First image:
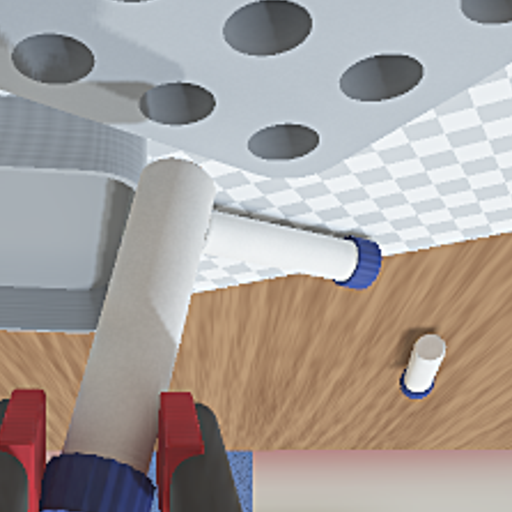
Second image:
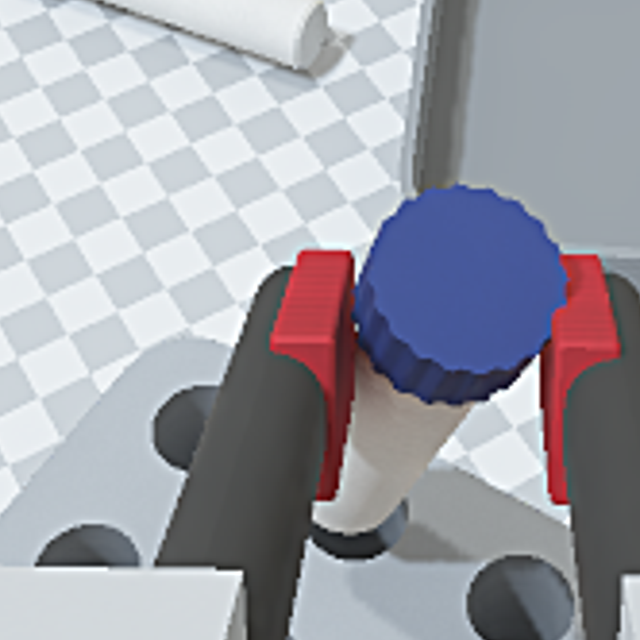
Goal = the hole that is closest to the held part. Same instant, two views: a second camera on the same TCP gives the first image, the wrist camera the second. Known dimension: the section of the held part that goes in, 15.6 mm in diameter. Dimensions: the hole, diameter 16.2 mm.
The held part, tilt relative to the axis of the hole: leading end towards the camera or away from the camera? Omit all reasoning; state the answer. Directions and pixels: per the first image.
Away
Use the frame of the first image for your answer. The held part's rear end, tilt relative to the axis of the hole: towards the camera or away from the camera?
Towards
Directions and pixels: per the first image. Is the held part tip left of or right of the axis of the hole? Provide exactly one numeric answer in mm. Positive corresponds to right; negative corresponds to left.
0.4
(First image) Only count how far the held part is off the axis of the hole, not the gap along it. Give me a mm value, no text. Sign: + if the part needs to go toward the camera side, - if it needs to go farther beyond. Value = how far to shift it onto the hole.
-4.9
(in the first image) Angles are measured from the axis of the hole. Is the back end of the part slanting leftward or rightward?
It slants leftward.
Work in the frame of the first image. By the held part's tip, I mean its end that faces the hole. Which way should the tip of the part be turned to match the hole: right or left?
Left
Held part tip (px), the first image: [178, 182]
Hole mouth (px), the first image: [177, 104]
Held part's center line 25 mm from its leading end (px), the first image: [151, 284]
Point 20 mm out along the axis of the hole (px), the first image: [176, 193]
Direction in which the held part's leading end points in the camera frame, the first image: [0.23, -0.90, 0.38]
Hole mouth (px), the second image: [356, 513]
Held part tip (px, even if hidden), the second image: [347, 480]
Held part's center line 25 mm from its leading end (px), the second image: [377, 429]
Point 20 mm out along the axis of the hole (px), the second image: [349, 450]
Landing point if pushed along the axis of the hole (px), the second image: [354, 542]
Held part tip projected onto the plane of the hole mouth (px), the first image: [178, 91]
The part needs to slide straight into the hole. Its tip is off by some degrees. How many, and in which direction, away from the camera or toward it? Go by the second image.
14.1 degrees, away from the camera.
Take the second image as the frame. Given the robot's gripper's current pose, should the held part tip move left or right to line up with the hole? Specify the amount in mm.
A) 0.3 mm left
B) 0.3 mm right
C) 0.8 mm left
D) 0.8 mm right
D
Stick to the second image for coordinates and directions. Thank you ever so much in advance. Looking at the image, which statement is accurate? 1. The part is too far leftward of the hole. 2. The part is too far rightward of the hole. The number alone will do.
1
